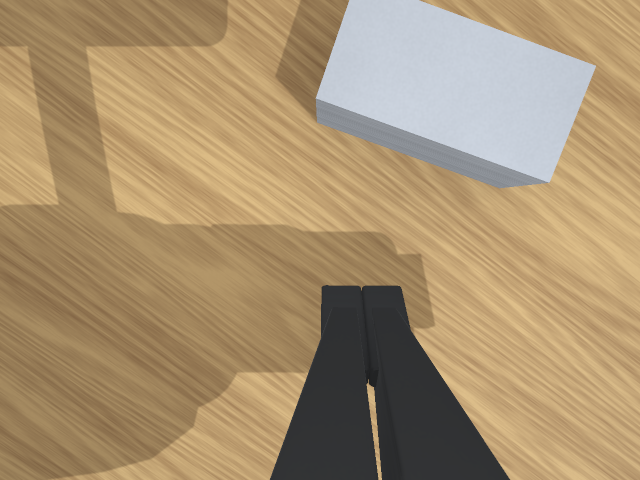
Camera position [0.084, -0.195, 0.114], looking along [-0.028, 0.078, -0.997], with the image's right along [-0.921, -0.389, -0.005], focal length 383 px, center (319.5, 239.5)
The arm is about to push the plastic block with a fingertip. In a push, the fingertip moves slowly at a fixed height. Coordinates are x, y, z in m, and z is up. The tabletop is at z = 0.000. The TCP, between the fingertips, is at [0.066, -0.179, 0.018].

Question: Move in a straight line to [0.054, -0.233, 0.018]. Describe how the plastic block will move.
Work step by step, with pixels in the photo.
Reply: The push goes from [360, 294] to [493, 113].
In the photo, it goes mostly up.
The center of mass is at [438, 97]. Projected to the push's height, it's at [445, 91].
The push's line passes right of the center of mass.
Pushing up, right of the center of mass, turns it counterclockwise.
Answer: It slides, and turns counterclockwise by about 30° (seen from above).
